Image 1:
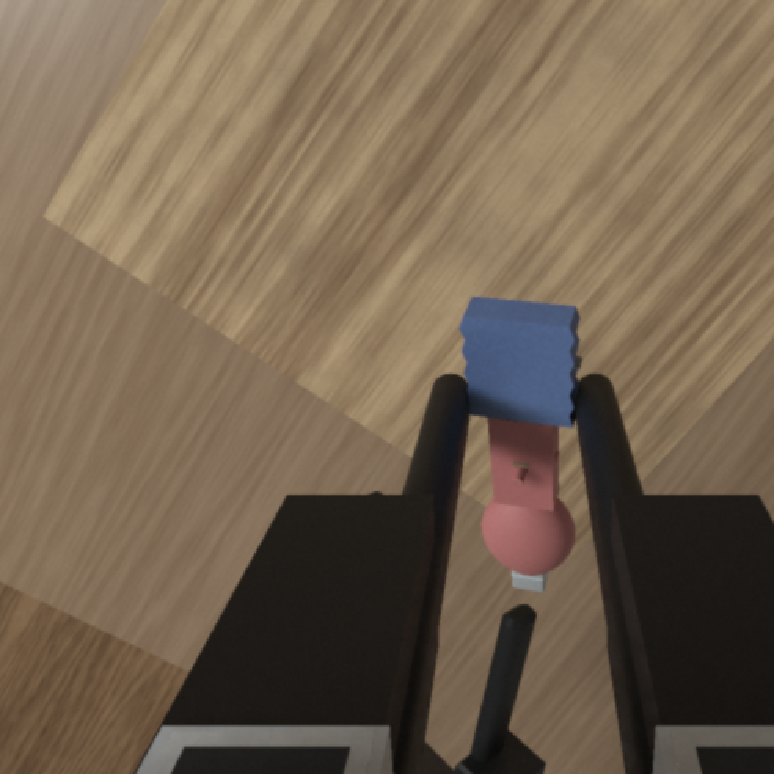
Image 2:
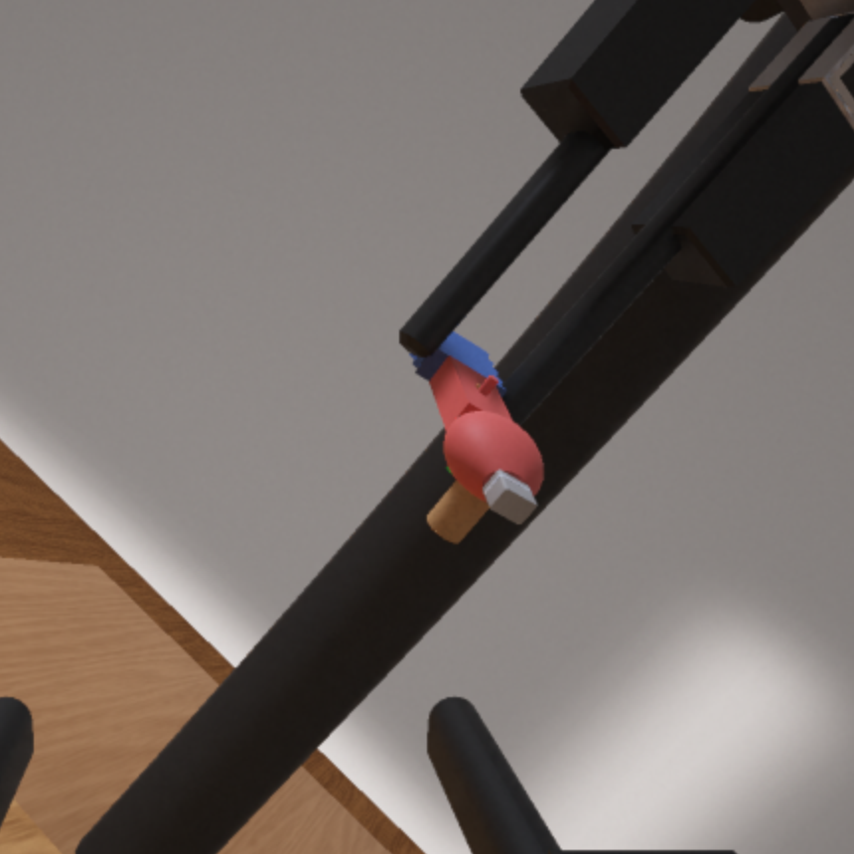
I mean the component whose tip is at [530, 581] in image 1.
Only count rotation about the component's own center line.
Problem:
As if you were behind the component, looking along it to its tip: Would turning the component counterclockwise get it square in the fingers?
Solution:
Yes
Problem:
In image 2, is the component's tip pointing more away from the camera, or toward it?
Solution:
Toward
